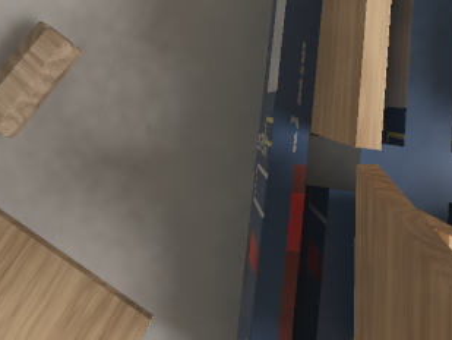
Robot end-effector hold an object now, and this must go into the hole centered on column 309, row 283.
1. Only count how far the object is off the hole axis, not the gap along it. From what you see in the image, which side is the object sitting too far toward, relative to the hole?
The right
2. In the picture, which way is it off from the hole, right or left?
right
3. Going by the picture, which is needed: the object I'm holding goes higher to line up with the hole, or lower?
lower
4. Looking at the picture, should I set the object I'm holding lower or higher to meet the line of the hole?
lower
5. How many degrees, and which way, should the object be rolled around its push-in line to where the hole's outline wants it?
6° clockwise.
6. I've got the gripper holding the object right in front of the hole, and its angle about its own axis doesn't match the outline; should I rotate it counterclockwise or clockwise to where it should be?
Rotate it 6° clockwise.
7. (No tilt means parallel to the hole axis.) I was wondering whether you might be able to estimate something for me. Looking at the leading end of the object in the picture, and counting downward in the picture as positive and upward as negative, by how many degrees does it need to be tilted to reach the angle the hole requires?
+11°
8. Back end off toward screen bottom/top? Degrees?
Toward screen bottom, 11°
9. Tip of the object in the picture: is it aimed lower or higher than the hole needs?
higher
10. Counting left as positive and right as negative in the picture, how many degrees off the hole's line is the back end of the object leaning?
2°
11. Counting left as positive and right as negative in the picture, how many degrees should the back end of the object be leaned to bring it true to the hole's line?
-2°
